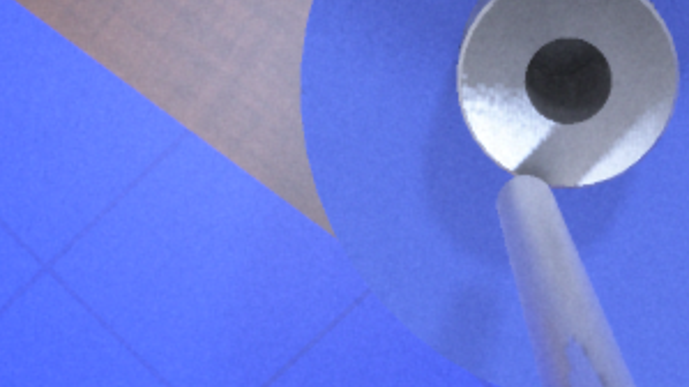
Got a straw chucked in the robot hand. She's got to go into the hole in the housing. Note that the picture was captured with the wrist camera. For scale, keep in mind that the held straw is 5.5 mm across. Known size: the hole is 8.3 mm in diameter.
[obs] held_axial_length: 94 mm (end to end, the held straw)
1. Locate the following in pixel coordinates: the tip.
(525, 203)
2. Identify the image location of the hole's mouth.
(568, 81)
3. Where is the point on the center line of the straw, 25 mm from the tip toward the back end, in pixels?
(542, 255)
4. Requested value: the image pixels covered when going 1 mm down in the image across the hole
10.5
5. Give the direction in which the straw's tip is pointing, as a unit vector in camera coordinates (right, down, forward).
[-0.05, -0.22, 0.97]
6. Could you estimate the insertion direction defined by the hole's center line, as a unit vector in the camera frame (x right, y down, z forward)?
[0.00, -0.26, 0.96]
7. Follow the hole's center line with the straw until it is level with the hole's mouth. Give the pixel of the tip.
(525, 197)
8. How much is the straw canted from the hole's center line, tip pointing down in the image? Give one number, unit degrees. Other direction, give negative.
+2.5
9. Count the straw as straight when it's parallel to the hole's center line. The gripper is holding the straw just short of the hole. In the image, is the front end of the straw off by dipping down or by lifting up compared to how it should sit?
down
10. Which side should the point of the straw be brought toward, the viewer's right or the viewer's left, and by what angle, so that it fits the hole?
The viewer's right, 2.6°
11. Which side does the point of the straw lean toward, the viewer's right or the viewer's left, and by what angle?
The viewer's left, 2.6°
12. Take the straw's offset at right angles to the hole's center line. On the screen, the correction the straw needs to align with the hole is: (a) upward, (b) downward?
(a) upward
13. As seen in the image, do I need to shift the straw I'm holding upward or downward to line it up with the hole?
upward
